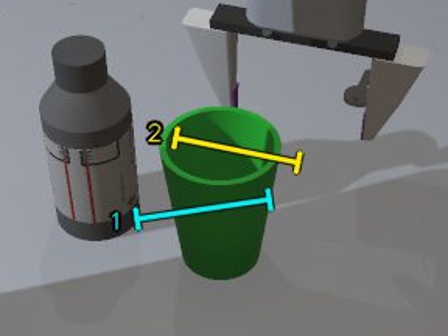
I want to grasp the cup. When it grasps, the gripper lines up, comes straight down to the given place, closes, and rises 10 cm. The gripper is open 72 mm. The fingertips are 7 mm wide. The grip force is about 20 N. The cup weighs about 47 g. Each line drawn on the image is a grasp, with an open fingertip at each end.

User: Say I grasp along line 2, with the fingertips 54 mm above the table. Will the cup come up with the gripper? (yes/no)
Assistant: no
